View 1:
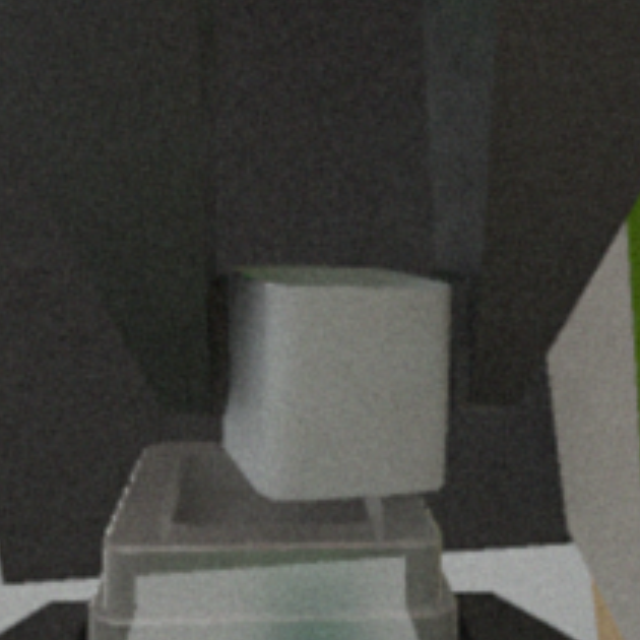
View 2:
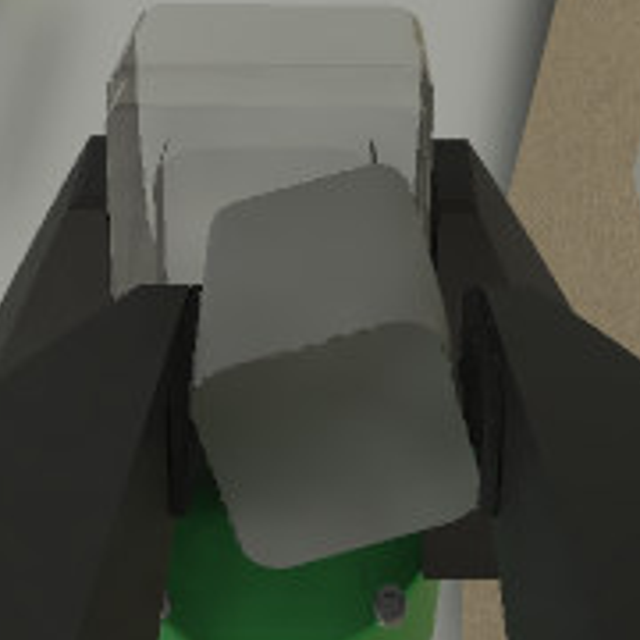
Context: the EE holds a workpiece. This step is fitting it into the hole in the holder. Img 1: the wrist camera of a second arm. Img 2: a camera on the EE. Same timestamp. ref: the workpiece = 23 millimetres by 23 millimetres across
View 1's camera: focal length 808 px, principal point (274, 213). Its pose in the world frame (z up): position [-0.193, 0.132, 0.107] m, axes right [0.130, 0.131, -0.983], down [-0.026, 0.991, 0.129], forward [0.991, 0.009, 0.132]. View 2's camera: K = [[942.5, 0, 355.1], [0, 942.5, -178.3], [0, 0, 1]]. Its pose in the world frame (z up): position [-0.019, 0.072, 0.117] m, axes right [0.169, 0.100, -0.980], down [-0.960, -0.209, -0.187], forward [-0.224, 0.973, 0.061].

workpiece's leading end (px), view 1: (327, 462)
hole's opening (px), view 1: (270, 483)
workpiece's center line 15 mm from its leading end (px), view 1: (332, 343)
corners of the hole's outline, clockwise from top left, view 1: (178, 452), (359, 449), (389, 522), (155, 527)
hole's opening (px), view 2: (266, 247)
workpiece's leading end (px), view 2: (328, 267)
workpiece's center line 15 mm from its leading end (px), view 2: (334, 373)
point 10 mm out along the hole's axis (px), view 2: (259, 310)
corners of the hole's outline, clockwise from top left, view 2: (151, 146), (380, 148), (374, 341), (158, 340)
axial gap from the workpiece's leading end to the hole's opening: 2.7 mm
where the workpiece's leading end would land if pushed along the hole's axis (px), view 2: (328, 251)
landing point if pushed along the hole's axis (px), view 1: (327, 484)

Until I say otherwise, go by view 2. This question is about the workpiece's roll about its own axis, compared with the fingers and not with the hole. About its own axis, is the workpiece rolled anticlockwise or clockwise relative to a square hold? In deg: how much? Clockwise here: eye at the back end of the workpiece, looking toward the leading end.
anticlockwise, 16°

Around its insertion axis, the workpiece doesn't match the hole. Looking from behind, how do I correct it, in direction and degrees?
Clockwise by 16°

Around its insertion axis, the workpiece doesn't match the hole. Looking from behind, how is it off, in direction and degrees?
Counter-clockwise by 16°

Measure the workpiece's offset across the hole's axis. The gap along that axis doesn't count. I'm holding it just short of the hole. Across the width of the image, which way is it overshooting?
To the right.

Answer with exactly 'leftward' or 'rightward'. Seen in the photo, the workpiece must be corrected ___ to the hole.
leftward

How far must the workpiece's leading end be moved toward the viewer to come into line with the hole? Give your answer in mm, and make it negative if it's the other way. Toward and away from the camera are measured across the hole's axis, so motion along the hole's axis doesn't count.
0.3

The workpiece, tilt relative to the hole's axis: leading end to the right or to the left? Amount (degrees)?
left, 3°

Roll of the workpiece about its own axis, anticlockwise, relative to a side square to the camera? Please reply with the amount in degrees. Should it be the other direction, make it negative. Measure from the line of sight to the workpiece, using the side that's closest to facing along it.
12

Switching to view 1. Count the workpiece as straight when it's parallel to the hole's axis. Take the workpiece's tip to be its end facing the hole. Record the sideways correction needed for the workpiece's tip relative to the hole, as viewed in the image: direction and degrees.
Right, 3°

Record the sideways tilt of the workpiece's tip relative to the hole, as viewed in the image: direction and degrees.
Left, 3°
